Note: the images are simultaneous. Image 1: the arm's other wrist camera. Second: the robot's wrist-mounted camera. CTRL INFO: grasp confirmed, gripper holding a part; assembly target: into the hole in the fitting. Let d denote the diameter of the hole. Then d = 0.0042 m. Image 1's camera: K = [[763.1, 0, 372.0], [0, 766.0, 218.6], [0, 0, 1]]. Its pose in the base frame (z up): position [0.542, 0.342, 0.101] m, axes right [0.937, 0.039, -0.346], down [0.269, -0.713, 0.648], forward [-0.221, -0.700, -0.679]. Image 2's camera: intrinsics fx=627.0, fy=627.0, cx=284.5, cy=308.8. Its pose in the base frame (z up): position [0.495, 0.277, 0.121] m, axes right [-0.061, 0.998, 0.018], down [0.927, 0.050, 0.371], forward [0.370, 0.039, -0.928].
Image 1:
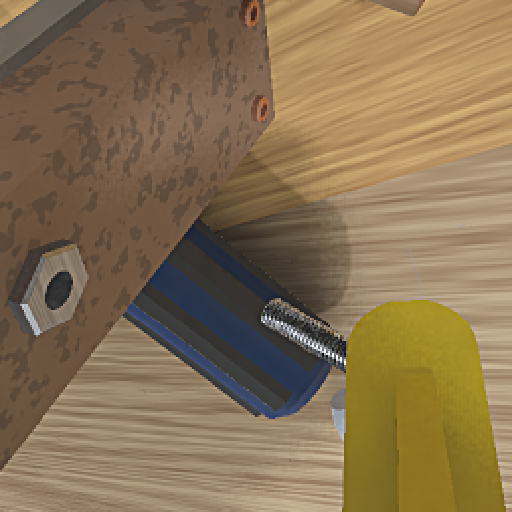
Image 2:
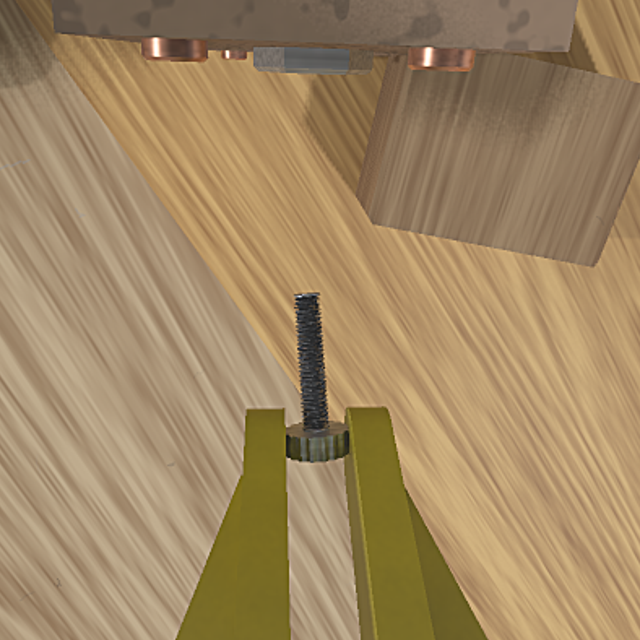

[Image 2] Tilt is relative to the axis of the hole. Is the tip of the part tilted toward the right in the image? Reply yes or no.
no

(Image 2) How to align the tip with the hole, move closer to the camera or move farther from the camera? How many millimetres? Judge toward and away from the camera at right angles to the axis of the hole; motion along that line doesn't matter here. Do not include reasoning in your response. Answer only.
Closer, 4.8 mm

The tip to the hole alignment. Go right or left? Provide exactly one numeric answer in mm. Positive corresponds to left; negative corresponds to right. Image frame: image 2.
0.4

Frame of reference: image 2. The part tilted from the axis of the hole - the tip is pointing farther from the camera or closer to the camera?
Farther
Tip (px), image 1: (271, 311)
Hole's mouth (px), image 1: (59, 289)
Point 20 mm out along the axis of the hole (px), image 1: (231, 345)
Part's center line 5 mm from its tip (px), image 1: (308, 333)
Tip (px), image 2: (306, 293)
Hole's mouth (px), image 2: (312, 73)
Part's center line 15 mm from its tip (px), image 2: (316, 431)
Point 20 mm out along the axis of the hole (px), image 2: (302, 290)
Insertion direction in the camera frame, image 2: [0.03, -0.93, -0.37]
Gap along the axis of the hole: 22.0 mm
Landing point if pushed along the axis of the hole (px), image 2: (317, 72)
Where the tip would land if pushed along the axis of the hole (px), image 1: (85, 253)

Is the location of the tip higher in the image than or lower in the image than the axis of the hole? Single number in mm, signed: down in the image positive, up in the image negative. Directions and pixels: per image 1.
-4.4
